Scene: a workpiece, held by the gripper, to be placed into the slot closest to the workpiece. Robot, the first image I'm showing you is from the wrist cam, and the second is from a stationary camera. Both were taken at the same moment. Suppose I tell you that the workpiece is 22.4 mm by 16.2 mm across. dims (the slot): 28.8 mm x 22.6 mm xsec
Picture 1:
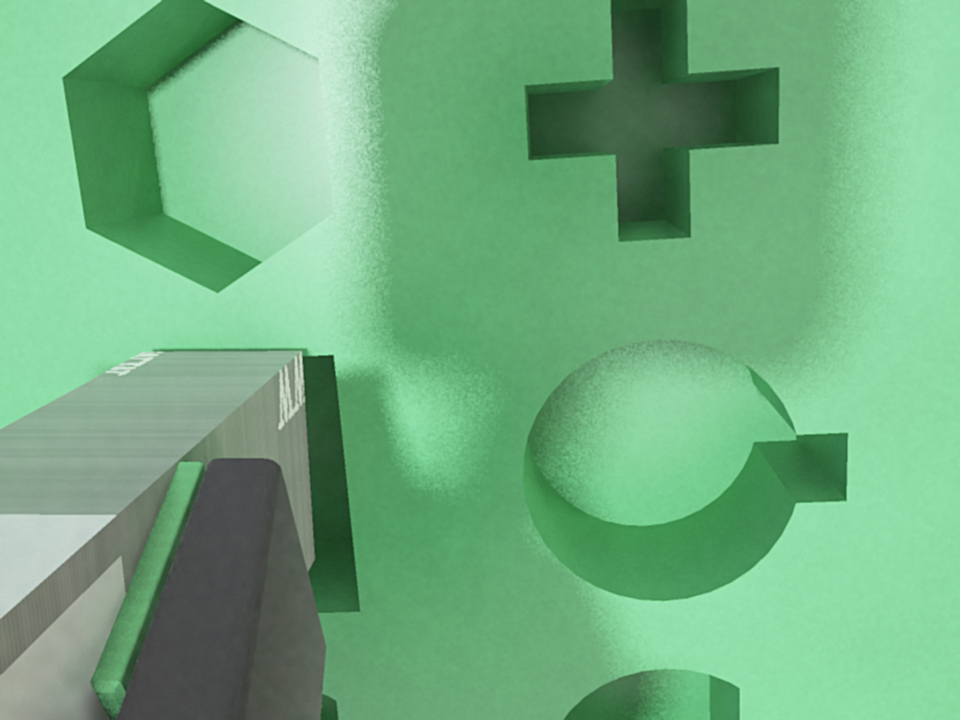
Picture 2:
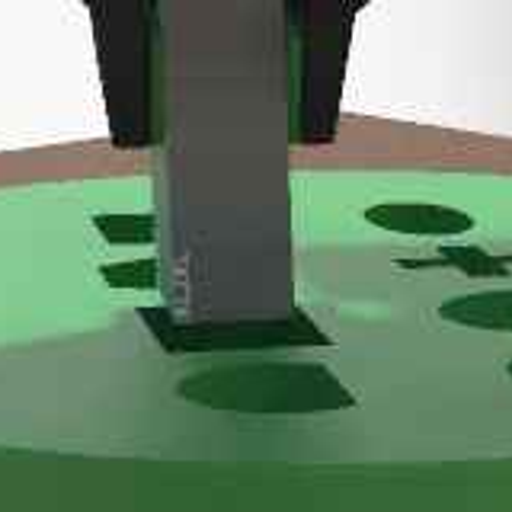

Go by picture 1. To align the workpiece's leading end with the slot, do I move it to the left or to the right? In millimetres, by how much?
0.4 mm right
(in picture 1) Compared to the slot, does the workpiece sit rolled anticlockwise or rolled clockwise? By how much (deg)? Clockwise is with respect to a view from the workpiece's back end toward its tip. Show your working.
Across its tip, its midline runs from (222,351) to (239,558)
Matched to the slot, that would run from (217,351) to (243,558)
So it's rolled about 3° clockwise
Answer: 3° clockwise
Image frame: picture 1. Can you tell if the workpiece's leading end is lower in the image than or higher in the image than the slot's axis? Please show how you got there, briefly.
Tip at (230,457), slot at (243,491)
Gap along the axis ≈ 2.1 mm
Pushed straight in, it lands at (237,450)
Its miss has a component of 40.6 px toward the top of the picture
Scale that way ≈ 8.97 px/mm
Offset = 40.6 / 8.97 = 4.5 mm
Answer: Higher
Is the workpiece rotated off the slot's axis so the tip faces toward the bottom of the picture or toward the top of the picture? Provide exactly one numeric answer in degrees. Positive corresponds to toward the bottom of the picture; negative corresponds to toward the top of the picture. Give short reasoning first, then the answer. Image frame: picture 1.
Tip at (230,457)
30 mm back along its center line: (100,591)
If it were straight, that would be at (100,591)
The difference has a component of 0.0 px toward the bottom of the picture
At about 12.69 px/mm, that's 0.0 / 12.69 = 0.0 mm
Its back end leans asin(0.0 / 30) = 0° that way
Answer: 0
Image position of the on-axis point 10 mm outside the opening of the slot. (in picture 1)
(211,528)
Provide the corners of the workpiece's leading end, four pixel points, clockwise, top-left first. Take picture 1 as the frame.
(143,351), (301,350), (314,558), (164,557)
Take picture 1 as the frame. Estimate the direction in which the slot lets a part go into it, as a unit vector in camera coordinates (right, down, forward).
[0.06, -0.23, 0.97]
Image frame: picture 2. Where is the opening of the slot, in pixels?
(231,325)
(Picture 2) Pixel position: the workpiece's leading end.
(224,303)
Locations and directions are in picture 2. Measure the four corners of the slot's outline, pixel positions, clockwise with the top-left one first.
(134,307), (292,300), (333,344), (166,353)
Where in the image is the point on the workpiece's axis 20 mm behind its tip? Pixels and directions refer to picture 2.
(218,160)
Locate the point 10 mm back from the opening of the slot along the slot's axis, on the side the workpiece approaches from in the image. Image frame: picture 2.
(228,254)
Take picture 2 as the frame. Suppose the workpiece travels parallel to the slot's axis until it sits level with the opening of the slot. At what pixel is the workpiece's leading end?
(225,318)
